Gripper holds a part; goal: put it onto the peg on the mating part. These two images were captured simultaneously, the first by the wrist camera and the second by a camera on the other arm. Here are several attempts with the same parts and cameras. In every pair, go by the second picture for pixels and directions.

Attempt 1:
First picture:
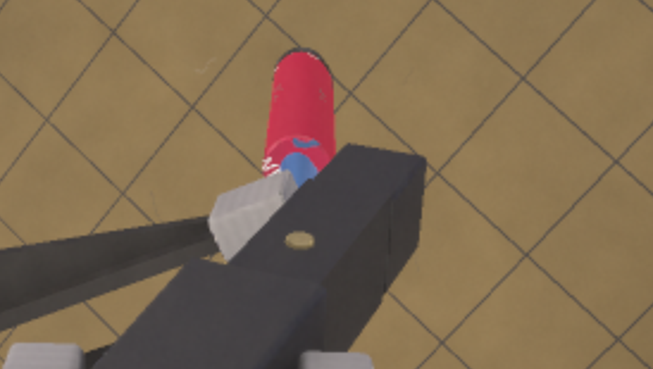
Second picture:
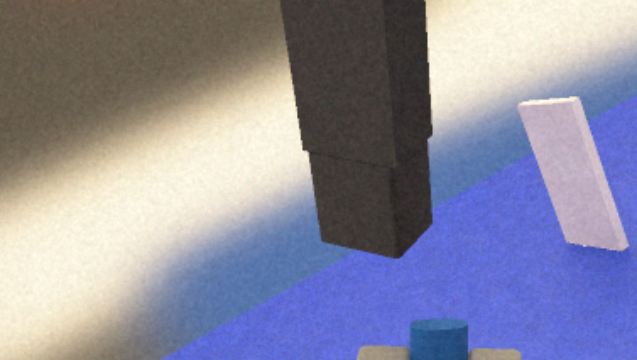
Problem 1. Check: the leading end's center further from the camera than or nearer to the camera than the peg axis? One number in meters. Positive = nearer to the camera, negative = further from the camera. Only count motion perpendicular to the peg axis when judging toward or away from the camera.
-0.0205

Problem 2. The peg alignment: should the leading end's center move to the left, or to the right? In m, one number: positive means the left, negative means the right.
-0.0104

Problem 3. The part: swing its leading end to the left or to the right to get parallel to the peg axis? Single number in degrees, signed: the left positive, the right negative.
3

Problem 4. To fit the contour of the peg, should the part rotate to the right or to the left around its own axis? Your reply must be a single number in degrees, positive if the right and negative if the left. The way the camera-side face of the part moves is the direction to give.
40

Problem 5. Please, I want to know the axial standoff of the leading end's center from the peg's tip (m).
0.0118 m

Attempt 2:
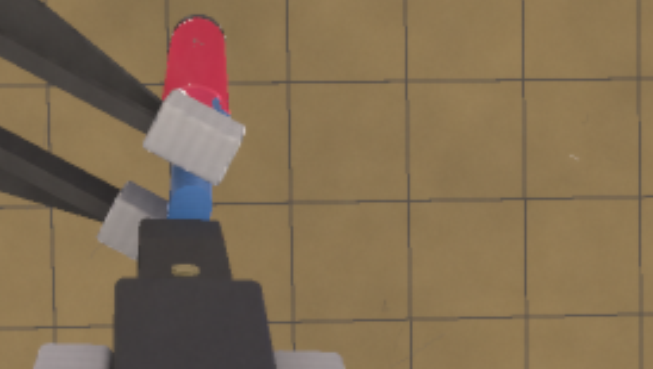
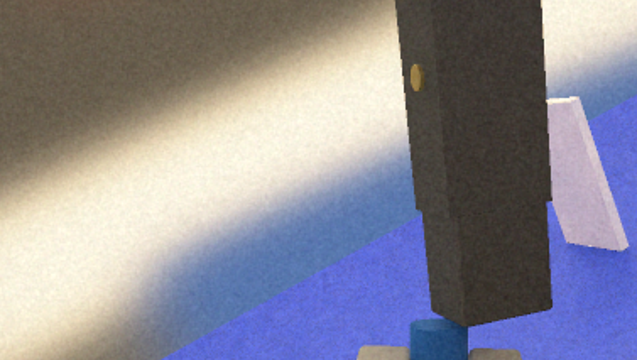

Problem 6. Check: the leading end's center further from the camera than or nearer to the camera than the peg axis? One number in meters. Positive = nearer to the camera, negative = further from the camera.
-0.0025

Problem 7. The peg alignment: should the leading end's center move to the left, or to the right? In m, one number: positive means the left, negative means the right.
0.0087

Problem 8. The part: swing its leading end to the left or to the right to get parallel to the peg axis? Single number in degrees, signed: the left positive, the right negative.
5

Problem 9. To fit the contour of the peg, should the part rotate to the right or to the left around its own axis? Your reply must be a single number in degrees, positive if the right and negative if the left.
-11

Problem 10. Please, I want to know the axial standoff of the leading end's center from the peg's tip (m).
0.0017 m

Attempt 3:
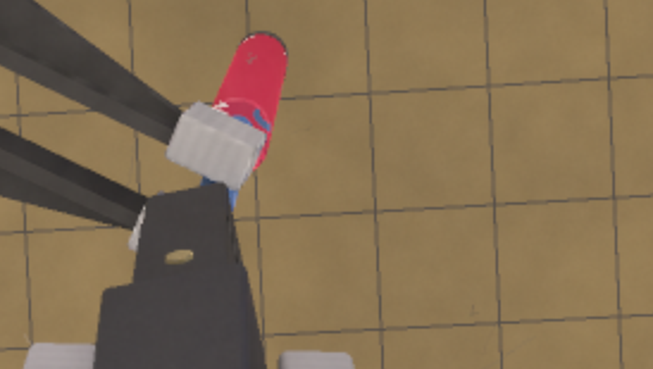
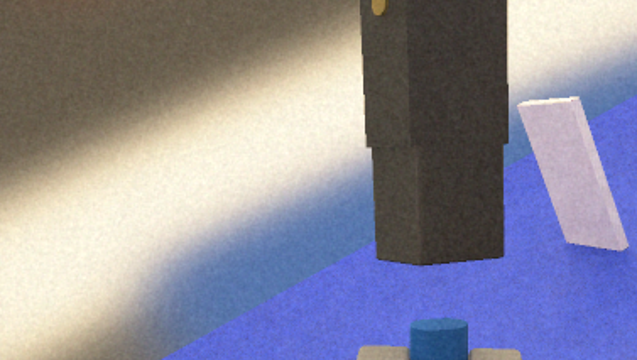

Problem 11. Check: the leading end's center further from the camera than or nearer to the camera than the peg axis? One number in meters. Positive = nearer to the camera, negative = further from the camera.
0.0014

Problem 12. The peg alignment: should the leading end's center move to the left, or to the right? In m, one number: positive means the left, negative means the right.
0.0002

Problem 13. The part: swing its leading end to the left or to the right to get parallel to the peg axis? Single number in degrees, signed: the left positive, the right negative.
1

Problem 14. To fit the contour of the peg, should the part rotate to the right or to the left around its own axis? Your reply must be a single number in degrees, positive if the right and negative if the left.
-21

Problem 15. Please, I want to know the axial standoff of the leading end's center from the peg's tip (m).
0.0113 m

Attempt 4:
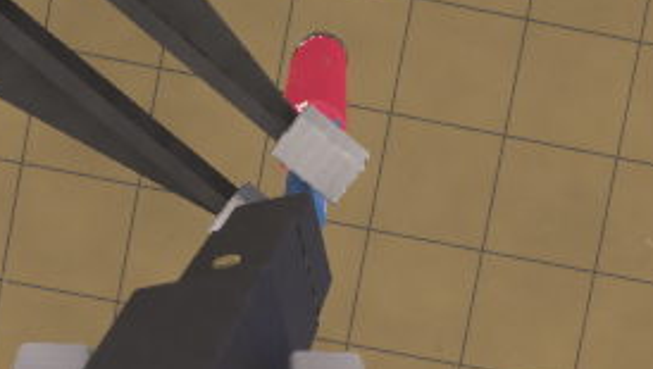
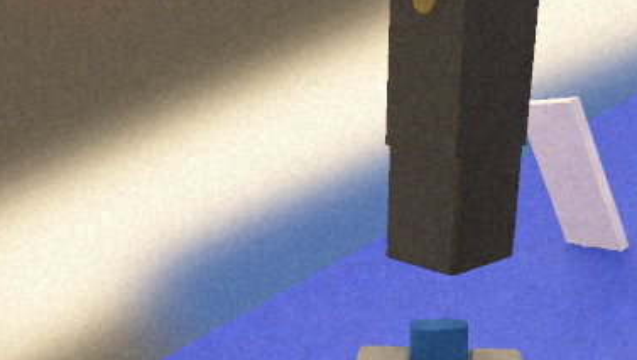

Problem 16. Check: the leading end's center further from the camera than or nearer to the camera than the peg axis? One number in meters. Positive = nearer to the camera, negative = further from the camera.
0.0022

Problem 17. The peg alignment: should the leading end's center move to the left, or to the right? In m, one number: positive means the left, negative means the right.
0.0019

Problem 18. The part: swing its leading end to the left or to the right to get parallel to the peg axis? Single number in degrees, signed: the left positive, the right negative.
-3

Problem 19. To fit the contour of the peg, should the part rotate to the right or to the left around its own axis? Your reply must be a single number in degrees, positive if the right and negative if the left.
-39

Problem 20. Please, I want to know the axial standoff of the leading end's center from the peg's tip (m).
0.0117 m

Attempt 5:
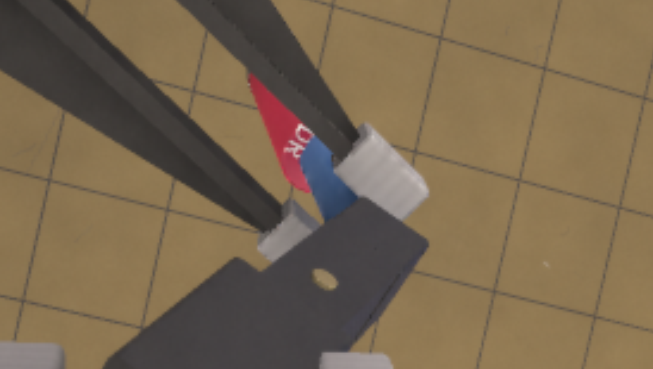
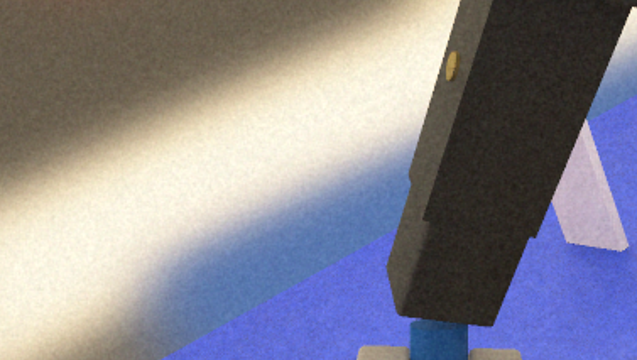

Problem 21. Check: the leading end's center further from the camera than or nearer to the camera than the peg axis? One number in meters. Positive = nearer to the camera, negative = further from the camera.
0.0000

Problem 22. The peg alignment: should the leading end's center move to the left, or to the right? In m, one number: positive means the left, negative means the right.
0.0000

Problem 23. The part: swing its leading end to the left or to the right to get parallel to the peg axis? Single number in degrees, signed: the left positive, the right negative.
-16

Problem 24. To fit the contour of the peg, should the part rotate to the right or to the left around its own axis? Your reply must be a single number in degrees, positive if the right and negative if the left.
-1

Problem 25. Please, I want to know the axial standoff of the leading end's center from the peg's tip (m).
0.0046 m
